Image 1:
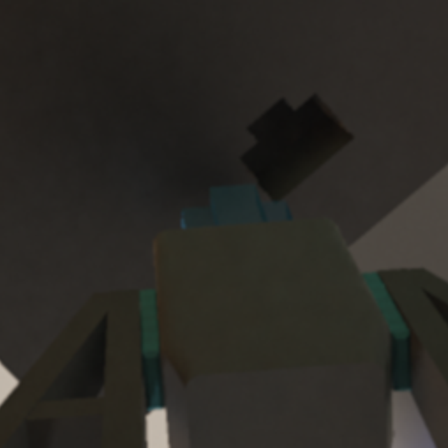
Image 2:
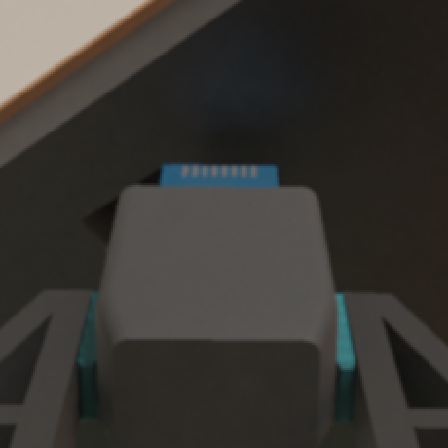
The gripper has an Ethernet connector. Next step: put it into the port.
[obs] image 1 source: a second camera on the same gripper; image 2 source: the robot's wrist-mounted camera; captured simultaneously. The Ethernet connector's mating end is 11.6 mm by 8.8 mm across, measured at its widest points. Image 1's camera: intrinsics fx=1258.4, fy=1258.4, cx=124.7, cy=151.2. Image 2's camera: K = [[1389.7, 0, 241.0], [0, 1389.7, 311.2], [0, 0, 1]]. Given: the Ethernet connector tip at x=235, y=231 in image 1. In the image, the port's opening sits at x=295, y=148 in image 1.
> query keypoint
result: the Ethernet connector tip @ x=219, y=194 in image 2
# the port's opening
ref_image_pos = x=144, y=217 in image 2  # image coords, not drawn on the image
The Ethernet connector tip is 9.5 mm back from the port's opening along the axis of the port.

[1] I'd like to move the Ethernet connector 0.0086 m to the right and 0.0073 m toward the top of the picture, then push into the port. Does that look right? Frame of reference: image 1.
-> No. Tilt the Ethernet connector's rear end 4 deg to the right and 2 deg toward the top of the picture, pivoting on its tip. Roll it 36 deg anticlockwise, as seen from its rear end. Then make that move, and guide it straight in.
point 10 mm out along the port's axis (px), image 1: x=313, y=167
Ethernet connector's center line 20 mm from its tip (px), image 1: x=252, y=297
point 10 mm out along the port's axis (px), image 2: x=132, y=251
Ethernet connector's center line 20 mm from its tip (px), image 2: x=218, y=265
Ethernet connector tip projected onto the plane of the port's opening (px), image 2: x=226, y=164
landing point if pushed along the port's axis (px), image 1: x=222, y=209

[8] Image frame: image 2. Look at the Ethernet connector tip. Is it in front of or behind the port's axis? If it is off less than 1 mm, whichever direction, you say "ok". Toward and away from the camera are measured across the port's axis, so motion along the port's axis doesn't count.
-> in front

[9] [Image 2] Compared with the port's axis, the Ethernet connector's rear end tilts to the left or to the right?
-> right
